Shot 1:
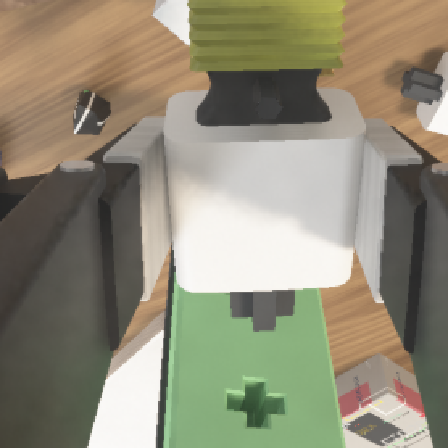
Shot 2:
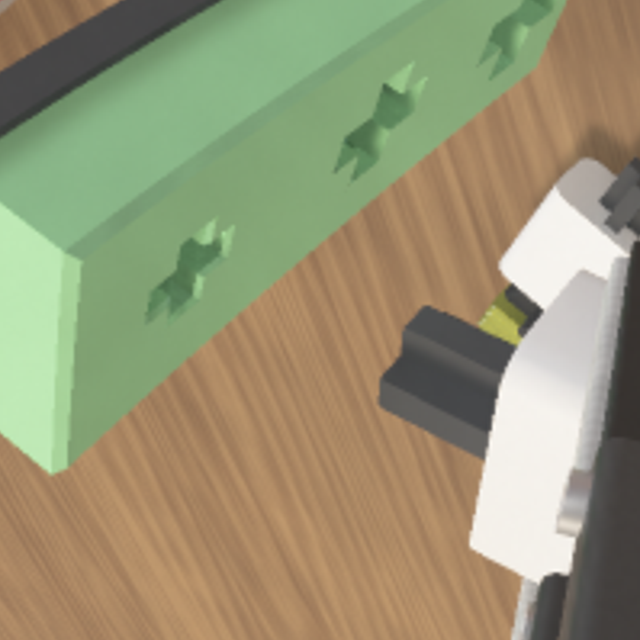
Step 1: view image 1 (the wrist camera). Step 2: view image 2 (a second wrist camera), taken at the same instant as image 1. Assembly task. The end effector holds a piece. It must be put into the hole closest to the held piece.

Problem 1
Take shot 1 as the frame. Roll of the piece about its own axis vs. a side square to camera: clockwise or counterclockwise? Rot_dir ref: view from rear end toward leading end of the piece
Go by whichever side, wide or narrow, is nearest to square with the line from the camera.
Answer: Counterclockwise
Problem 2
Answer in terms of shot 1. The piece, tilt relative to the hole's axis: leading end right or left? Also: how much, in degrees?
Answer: Right, 12°
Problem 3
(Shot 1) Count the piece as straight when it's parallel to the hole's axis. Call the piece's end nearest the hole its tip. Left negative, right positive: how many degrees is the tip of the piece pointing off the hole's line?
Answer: 12°
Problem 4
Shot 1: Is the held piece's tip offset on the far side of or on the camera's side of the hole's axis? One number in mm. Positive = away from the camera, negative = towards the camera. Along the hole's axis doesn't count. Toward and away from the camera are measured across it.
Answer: 4.3
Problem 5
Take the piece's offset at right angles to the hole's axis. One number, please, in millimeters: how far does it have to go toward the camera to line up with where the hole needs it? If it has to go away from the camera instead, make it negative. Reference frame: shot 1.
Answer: +4.3 mm
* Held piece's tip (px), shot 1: x=261, y=310
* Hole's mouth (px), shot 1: x=256, y=402
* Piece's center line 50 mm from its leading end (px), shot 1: x=263, y=110
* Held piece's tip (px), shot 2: x=408, y=356
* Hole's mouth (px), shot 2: x=190, y=274
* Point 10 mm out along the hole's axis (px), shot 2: x=253, y=320
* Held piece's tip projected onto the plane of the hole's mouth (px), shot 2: x=227, y=224
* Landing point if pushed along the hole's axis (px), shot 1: x=238, y=381
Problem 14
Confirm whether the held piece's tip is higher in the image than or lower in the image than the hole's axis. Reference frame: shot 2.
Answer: Higher
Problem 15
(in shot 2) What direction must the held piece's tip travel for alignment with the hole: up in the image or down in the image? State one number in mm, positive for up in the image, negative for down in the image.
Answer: -7.4
